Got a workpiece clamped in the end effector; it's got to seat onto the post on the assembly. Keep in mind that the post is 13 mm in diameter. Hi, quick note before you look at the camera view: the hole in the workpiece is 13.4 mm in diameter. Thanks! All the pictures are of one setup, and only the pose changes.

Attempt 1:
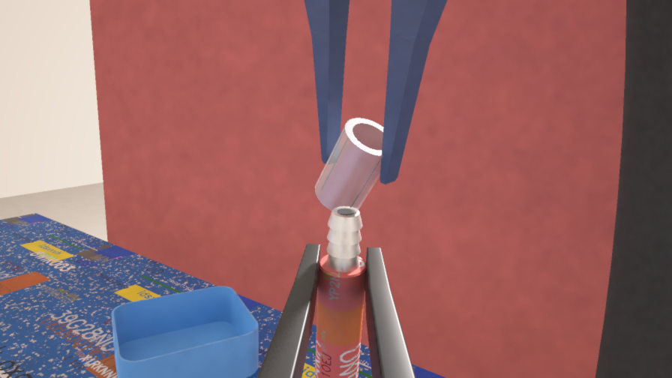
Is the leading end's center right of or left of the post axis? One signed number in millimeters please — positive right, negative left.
-3.2

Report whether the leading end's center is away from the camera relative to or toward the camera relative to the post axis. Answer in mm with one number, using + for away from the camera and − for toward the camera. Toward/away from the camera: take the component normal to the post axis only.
4.3

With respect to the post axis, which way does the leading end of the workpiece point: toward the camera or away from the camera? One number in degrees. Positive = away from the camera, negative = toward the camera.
22
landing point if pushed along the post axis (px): (337, 206)
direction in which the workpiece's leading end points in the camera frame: [-0.37, 0.67, 0.64]

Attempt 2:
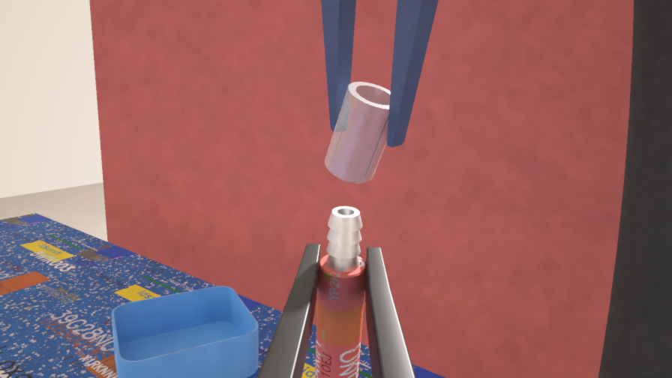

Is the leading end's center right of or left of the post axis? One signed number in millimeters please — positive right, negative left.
0.3

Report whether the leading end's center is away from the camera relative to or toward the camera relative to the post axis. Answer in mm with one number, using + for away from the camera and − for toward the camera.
4.2

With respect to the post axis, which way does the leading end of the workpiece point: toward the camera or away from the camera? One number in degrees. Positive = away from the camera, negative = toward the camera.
14
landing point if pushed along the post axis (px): (346, 207)
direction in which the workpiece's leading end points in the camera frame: [-0.27, 0.78, 0.56]

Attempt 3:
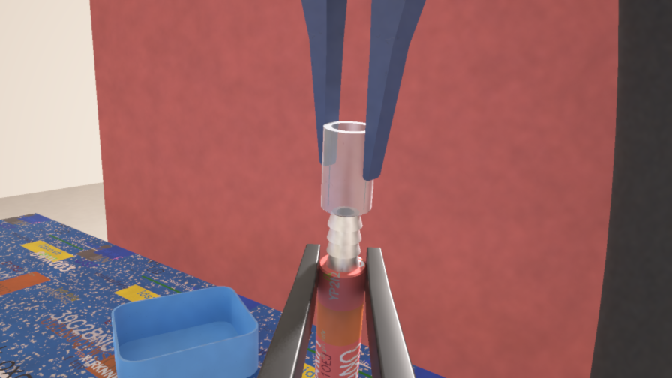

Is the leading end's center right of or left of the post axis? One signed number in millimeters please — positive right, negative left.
0.0

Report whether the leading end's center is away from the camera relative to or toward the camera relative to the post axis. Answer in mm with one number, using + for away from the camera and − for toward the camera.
0.0

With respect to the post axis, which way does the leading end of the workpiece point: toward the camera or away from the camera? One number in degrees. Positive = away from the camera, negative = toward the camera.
0
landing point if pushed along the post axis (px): (345, 211)
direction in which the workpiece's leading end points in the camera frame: [-0.04, 0.93, 0.35]

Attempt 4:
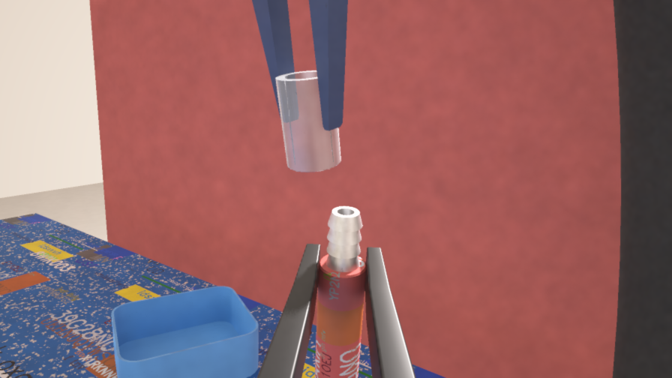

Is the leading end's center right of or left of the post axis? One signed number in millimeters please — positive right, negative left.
-12.0

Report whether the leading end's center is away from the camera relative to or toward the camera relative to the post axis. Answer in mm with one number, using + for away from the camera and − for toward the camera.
-3.5

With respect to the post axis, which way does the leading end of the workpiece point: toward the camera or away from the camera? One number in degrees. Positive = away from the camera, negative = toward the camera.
3
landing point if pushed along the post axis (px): (312, 214)
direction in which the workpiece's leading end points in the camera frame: [0.08, 0.91, 0.40]

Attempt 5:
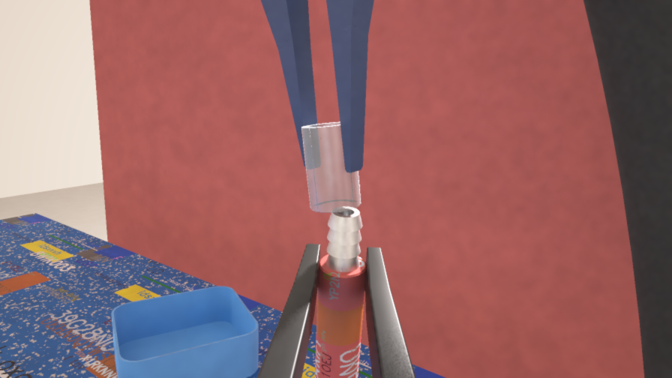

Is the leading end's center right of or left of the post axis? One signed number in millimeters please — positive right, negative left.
-3.8

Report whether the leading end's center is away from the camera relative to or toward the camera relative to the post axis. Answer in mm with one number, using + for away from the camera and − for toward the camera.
-0.6

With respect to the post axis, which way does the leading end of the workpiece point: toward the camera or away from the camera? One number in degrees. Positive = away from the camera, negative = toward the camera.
-8
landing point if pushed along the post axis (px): (335, 211)
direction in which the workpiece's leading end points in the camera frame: [0.09, 0.97, 0.22]

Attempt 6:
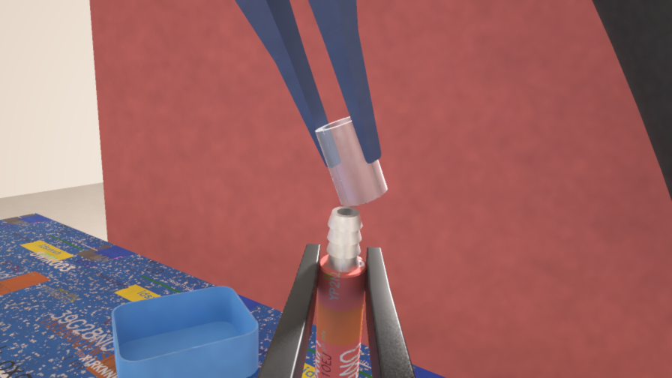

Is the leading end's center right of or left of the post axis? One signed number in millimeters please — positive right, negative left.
6.5

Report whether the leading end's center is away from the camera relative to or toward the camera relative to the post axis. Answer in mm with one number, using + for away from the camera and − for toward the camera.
7.8

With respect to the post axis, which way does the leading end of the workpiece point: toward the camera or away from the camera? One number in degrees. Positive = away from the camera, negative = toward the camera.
-4
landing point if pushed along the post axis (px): (363, 204)
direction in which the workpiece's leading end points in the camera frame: [0.33, 0.91, 0.25]

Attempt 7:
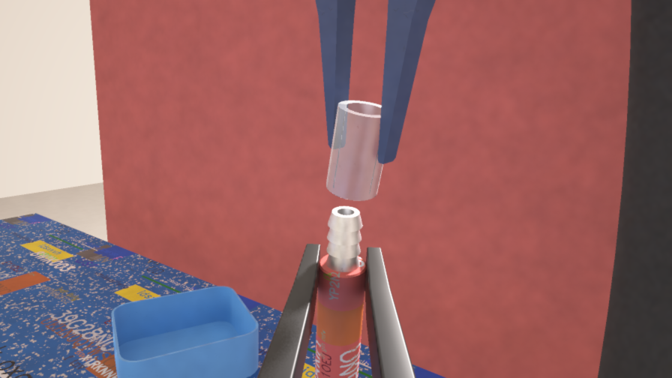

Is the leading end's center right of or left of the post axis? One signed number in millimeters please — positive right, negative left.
1.6

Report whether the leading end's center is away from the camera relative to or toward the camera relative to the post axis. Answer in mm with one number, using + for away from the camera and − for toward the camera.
-1.1

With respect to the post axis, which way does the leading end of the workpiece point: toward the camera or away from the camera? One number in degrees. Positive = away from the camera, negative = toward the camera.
5
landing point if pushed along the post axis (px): (350, 213)
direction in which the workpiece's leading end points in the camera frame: [-0.14, 0.89, 0.43]

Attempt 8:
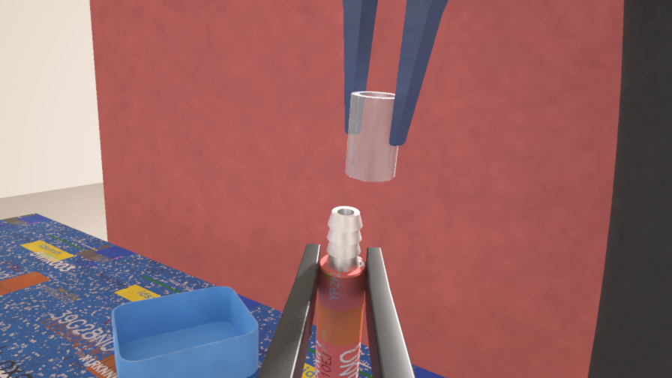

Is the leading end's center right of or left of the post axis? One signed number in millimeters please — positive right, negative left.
8.0

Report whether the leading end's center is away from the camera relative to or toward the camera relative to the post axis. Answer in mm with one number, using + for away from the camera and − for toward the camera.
8.8

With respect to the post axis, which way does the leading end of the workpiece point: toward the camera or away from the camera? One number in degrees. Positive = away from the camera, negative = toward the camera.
-1
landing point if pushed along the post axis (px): (367, 204)
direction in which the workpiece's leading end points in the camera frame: [-0.06, 0.94, 0.33]
